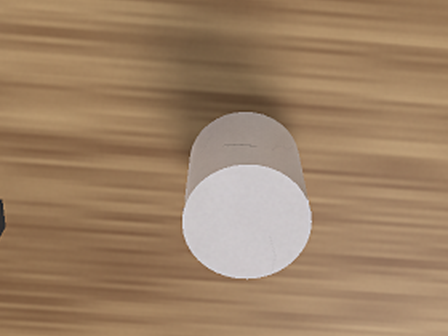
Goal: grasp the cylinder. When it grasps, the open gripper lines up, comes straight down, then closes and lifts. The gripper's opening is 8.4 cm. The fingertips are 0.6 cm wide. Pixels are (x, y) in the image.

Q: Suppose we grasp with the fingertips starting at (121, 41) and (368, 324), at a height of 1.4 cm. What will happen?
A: It's held firmly, and lifts cleanly.
